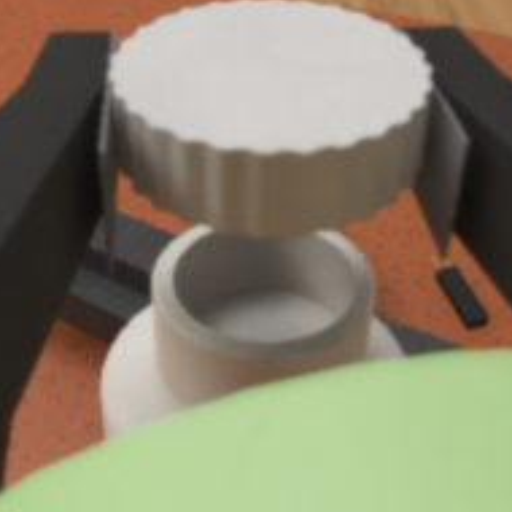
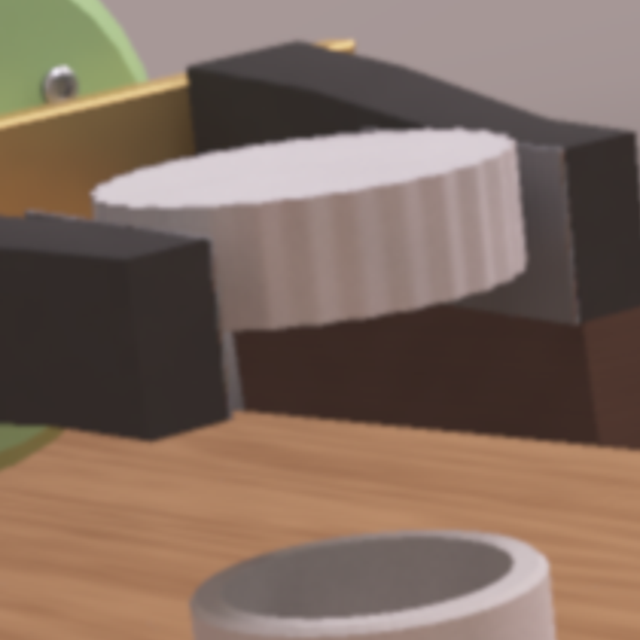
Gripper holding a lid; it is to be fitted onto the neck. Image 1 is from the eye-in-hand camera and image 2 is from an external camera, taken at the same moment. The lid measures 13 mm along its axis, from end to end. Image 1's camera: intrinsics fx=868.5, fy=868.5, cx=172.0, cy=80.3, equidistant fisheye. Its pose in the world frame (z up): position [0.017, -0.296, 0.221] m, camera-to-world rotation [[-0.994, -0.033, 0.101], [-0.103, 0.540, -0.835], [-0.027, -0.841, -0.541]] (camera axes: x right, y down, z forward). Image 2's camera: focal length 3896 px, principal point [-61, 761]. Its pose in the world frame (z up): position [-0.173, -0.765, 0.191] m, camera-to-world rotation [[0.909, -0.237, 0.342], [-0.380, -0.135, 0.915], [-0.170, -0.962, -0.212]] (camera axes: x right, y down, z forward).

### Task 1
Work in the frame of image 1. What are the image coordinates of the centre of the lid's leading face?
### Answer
[268, 141]

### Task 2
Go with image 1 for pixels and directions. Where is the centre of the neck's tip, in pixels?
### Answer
[264, 277]

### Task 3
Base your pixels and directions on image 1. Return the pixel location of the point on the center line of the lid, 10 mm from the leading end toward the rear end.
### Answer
[270, 81]

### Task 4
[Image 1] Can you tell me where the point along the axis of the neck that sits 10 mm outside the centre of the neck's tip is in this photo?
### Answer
[267, 230]

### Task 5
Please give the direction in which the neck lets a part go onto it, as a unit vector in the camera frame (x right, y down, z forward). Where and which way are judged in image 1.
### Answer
[0.02, 0.88, 0.47]

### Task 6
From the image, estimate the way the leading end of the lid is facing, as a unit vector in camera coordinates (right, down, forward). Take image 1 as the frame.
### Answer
[0.03, 0.87, 0.48]

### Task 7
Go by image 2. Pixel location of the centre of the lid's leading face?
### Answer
[314, 288]

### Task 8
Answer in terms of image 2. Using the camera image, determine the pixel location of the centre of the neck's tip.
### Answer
[366, 576]

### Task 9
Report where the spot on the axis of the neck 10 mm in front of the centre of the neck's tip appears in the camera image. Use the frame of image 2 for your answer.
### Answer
[356, 486]

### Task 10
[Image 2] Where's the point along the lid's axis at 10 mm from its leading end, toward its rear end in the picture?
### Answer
[304, 194]

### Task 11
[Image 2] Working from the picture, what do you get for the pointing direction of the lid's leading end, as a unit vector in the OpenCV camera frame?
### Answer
[0.13, 0.95, 0.27]

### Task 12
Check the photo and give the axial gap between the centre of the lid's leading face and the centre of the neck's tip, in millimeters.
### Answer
31 mm

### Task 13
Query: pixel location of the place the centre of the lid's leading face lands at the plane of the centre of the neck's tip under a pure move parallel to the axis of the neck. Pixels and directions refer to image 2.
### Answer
[345, 566]

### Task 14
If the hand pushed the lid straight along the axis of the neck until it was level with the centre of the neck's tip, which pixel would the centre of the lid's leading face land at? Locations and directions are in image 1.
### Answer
[260, 299]

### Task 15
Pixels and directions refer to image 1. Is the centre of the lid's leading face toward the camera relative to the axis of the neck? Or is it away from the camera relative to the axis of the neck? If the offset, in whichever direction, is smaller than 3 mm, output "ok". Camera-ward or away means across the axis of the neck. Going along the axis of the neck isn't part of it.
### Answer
toward

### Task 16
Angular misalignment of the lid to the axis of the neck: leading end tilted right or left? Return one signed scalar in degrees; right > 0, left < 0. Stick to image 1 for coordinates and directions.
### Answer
1
